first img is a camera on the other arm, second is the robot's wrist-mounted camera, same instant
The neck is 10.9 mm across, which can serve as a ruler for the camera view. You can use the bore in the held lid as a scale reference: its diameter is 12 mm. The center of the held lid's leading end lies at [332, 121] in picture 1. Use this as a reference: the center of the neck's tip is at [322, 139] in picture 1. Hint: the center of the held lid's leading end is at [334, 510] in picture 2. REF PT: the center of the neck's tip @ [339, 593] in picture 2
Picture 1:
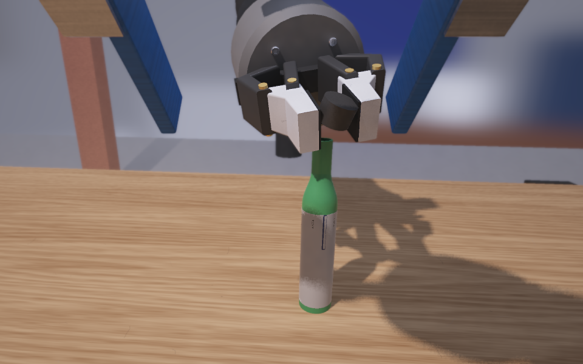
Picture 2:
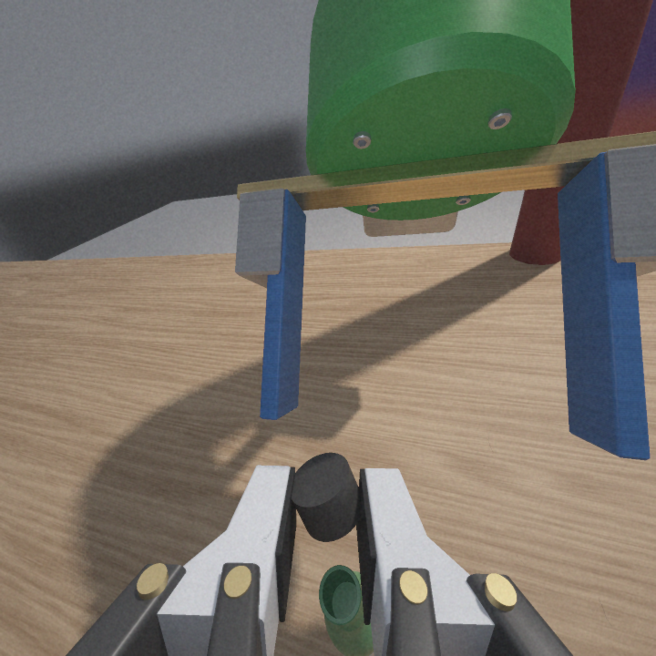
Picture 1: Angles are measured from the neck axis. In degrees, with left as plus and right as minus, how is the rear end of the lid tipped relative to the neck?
-20°

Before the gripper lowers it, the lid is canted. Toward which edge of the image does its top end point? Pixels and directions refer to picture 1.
Right

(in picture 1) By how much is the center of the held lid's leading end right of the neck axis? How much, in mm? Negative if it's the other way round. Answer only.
4.2

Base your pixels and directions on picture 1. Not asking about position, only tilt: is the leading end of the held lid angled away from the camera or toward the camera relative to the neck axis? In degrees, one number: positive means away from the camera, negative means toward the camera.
19

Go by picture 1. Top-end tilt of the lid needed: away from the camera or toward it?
The top end needs tilting 19° away from the camera.

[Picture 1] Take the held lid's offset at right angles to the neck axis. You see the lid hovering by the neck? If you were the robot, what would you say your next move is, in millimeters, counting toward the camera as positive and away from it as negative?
-14.0 mm

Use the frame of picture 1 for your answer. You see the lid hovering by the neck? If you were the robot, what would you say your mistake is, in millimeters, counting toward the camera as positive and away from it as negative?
+14.0 mm
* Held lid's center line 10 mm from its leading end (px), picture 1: [340, 103]
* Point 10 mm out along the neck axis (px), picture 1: [323, 120]
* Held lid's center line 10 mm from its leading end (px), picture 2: [320, 481]
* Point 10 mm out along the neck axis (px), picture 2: [333, 585]
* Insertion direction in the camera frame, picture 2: [0.16, 0.78, 0.61]
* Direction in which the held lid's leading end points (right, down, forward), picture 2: [0.36, 0.91, 0.21]
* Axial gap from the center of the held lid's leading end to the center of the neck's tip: 11.4 mm
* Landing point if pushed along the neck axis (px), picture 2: [339, 523]
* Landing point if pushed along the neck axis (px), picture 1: [330, 144]

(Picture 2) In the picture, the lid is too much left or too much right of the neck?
Too much right

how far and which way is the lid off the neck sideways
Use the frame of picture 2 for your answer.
0.6 mm right

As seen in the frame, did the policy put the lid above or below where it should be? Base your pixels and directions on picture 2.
Above

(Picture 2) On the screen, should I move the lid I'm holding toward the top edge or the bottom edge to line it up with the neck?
bottom
